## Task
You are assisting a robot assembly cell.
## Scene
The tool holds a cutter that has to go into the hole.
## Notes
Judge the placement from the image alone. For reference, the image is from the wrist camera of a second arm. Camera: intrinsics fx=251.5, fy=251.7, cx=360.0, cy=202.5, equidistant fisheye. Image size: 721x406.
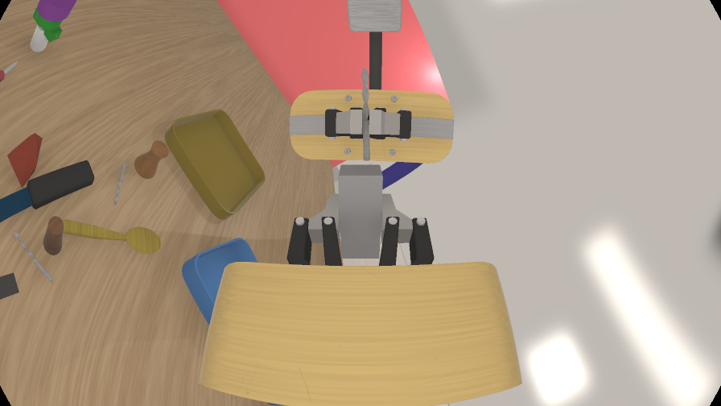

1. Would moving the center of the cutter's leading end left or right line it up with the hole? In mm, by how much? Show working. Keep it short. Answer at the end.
Leading end at (366, 159), hole at (353, 168)
Gap along the axis ≈ 3.8 mm
Pushed straight in, it lands at (366, 166)
Its miss has a component of 12.8 px right
Scale that way ≈ 1.77 px/mm
Offset = 12.8 / 1.77 = 7.2 mm
=> Left, 7.2 mm
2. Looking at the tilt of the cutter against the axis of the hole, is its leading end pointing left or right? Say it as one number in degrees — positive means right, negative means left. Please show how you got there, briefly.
Leading end at (366, 159)
50 mm back along its center line: (364, 70)
If it were straight, that would be at (367, 70)
The difference has a component of 2.7 px left
At about 1.93 px/mm, that's 2.7 / 1.93 = 1.4 mm
Its rear end leans asin(1.4 / 50) = 2° that way, so its leading end points right
=> 2
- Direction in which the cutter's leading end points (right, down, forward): [0.03, 0.87, 0.49]
